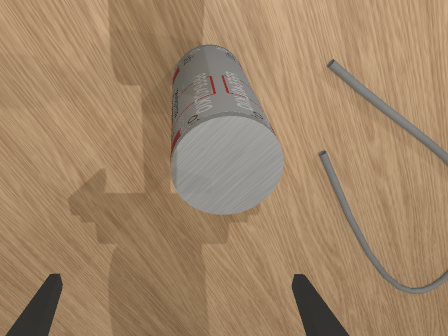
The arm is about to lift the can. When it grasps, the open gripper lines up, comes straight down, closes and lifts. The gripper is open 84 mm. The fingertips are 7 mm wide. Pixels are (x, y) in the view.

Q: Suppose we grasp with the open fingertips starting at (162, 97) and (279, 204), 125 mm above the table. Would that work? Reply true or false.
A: true
